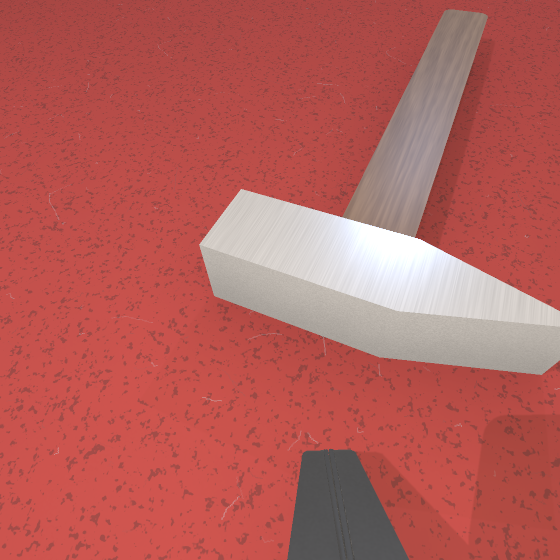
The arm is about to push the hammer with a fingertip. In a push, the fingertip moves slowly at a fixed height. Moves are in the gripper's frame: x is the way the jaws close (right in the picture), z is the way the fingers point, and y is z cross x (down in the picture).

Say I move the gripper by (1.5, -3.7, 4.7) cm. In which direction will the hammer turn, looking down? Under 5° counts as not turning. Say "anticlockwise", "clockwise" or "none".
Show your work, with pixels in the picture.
The push goes from (328, 455) to (353, 276).
In the picture, it goes mostly up.
The center of mass is at (357, 256).
The push's line passes through the center of mass.
Pushing up, through the center of mass, slides it with almost no turn.
Answer: none
